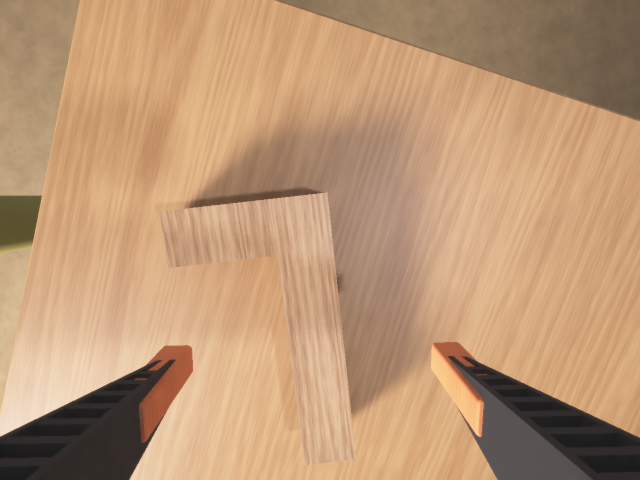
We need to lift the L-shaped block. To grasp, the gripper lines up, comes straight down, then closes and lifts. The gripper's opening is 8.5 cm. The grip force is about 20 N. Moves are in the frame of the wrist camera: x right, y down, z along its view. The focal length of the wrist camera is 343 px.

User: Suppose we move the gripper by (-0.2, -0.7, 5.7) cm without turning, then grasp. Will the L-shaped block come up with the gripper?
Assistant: No
